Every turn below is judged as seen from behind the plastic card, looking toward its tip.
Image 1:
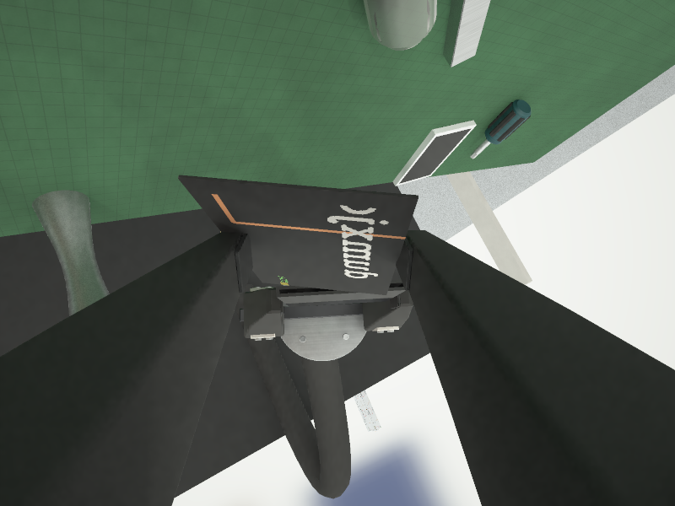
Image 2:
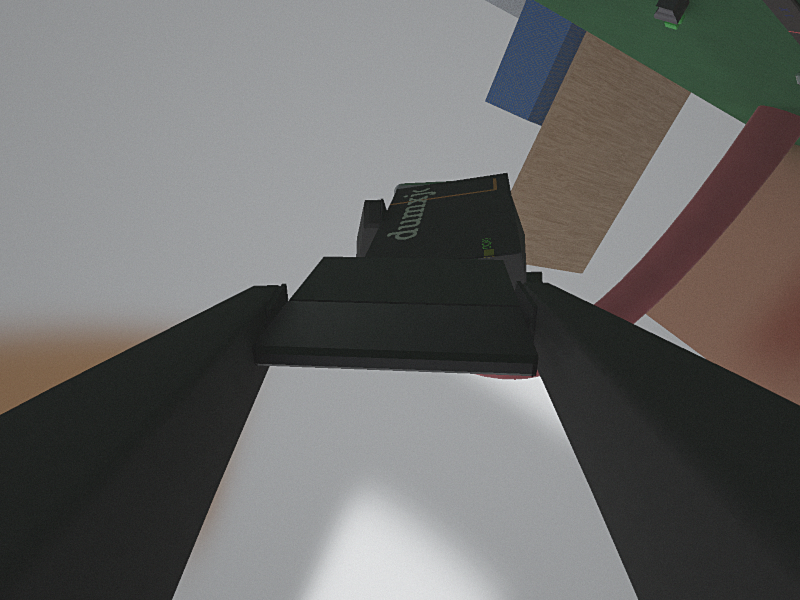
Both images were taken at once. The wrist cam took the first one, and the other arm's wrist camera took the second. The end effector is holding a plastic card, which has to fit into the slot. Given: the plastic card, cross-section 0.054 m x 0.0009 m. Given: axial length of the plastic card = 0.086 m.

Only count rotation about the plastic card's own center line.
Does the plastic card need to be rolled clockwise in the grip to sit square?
No

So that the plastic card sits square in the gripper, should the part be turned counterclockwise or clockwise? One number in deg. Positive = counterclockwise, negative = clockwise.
8
